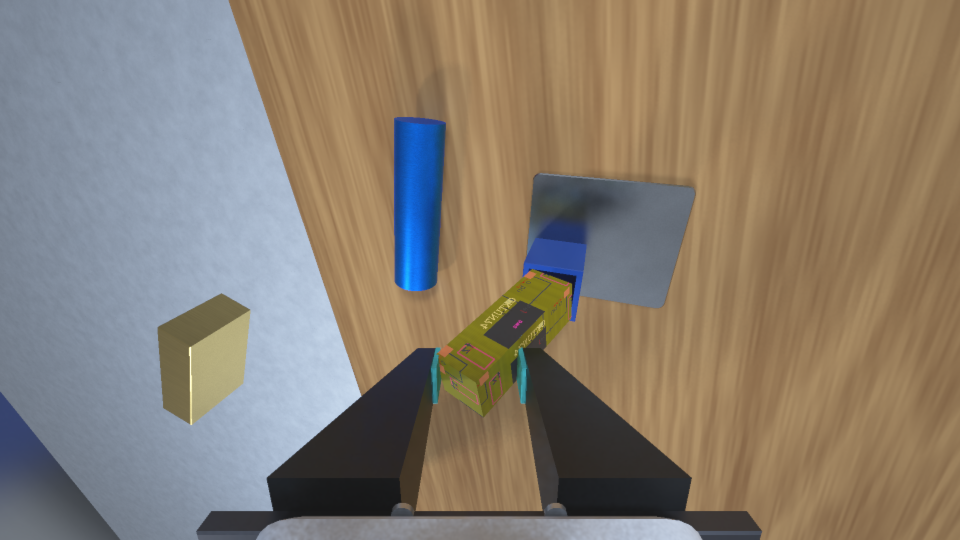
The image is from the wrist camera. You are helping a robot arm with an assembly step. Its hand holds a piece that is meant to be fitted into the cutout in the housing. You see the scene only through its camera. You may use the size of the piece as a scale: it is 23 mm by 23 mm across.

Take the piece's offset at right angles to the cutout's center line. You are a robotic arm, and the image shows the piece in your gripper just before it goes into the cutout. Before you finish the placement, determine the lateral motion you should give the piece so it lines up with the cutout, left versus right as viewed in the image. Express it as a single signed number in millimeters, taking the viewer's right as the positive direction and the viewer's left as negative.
-1.1 mm
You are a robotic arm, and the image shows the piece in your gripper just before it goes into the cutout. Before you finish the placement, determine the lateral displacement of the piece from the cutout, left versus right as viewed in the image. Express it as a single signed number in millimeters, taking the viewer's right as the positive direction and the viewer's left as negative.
+1.1 mm
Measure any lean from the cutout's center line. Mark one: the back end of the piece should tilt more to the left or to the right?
right
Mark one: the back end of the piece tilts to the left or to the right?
left
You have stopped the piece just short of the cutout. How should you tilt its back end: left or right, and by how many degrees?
Right, 22.3°
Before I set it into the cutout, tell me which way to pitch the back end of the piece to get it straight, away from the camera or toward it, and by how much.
Toward the camera by 17.5°
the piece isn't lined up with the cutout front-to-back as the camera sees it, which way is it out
forward, toward the camera
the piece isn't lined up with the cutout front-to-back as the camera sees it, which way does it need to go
back, away from the camera
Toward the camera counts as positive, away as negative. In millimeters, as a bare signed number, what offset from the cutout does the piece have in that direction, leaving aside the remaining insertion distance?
9.1
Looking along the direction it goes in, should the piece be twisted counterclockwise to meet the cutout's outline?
No.
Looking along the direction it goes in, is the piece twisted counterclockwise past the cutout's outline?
Yes.
